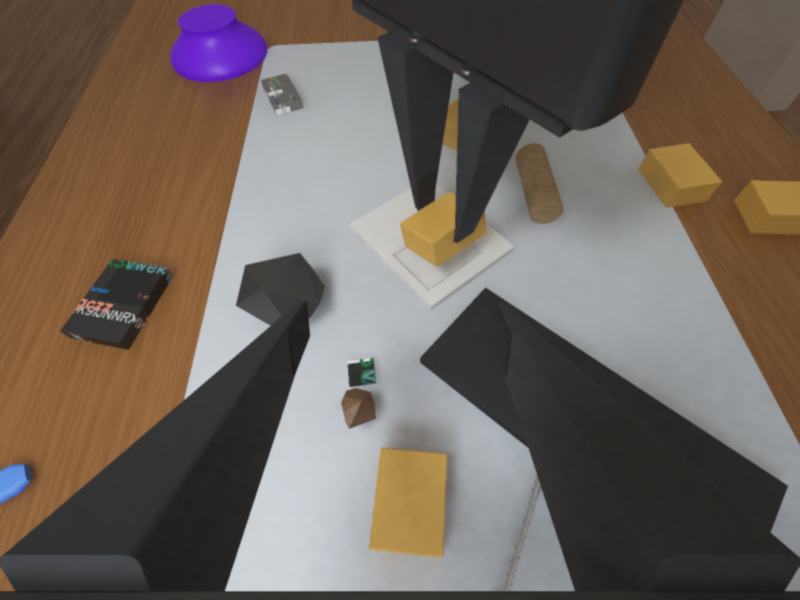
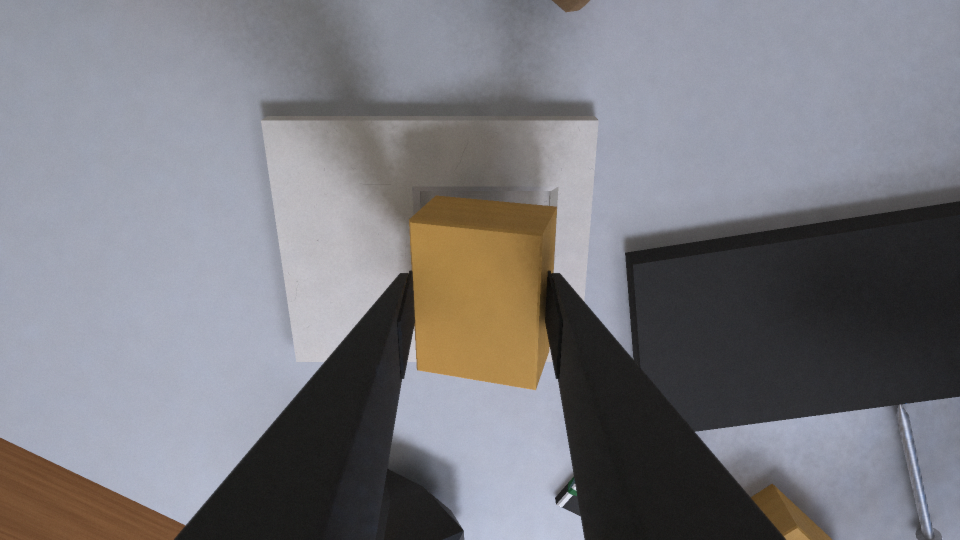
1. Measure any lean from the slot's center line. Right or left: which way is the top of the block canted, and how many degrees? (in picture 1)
Left, 11.8 degrees

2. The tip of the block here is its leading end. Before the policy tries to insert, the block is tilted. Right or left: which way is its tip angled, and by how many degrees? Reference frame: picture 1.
Right, 11.8 degrees

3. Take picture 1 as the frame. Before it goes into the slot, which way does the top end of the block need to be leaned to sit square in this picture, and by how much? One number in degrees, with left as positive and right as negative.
-11.8°

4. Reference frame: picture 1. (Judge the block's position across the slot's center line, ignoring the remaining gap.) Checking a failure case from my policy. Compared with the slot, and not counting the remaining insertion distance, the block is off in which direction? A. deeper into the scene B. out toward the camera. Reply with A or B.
A

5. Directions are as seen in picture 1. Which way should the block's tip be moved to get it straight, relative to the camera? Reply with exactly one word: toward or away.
away

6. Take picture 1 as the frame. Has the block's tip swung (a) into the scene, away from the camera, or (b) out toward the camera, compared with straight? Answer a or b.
b

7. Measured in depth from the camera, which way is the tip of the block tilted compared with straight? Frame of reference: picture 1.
Toward the camera

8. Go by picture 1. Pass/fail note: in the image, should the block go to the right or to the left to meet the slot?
To the left

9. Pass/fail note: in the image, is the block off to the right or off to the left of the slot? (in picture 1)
Off to the right

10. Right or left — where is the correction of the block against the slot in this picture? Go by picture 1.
Left
